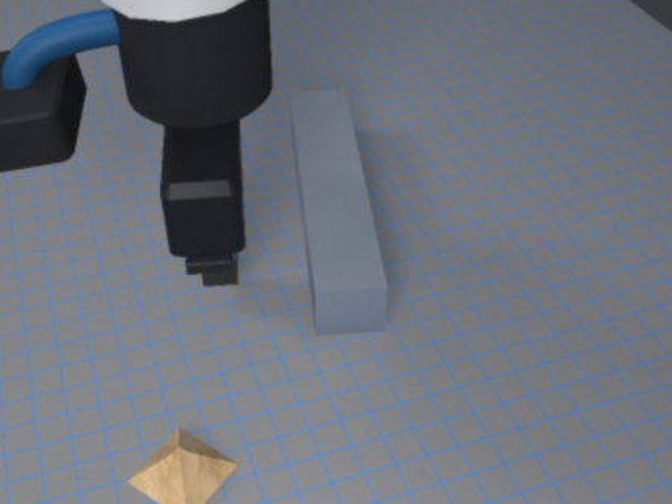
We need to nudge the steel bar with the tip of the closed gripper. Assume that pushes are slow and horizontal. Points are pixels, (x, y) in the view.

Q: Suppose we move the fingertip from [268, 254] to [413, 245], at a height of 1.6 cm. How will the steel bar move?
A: It slides, and turns counterclockwise by about 35° (seen from above).
